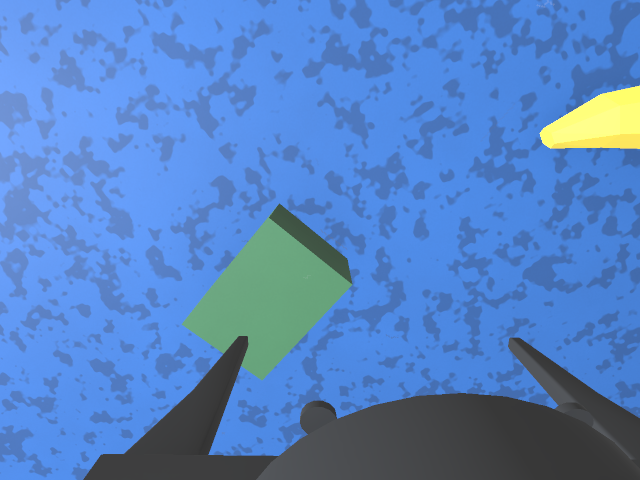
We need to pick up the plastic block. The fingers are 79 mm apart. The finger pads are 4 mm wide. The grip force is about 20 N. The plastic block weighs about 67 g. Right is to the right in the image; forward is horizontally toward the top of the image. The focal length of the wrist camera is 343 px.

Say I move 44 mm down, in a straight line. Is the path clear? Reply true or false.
false

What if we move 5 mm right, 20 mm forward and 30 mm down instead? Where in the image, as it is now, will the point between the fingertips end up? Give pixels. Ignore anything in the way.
(380, 250)

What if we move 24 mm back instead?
(374, 406)

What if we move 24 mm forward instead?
(381, 268)
